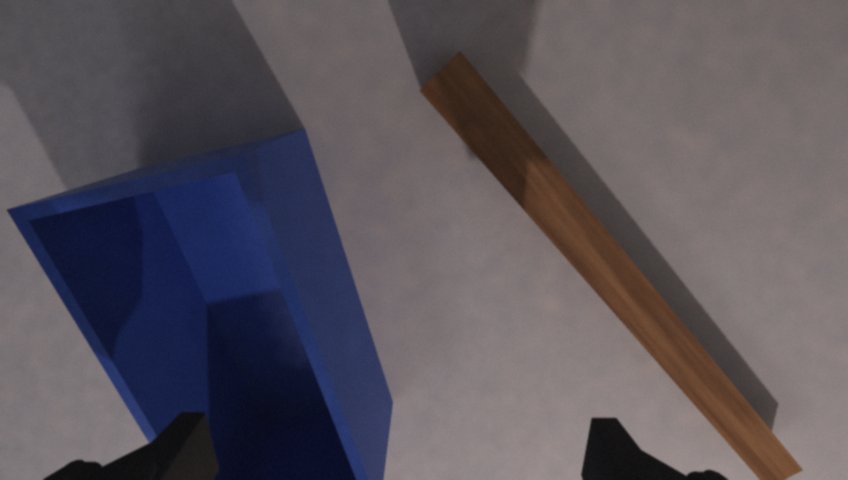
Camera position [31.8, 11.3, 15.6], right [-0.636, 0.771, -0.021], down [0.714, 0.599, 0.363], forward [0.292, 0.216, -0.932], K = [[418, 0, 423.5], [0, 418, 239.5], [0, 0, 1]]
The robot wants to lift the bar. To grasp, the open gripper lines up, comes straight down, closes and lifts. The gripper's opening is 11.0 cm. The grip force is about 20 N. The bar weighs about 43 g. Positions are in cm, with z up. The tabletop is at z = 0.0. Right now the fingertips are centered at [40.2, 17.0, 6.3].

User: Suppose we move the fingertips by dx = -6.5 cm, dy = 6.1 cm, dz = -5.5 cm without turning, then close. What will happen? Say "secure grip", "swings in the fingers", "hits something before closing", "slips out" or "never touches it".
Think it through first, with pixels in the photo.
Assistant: Open fingertips: [491, 314] and [766, 316]
Their height above the table: 0.8 cm
Way in: clear.
The fingers overlap it by 1.1 cm from their tips.
Width at the pads: 4.0 cm
Once gripped, the pads press on it head-on.
Weight: about 43 g
Center of mass: [632, 300], 1.0 cm horizontally from the middle of where it's gripped
The pads can hold that.
Answer: secure grip

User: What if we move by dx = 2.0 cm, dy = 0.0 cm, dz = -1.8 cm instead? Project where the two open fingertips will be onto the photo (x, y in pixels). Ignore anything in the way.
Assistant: [210, 432] and [524, 437]

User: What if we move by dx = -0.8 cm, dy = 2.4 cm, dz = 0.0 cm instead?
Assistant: [294, 466] and [660, 472]
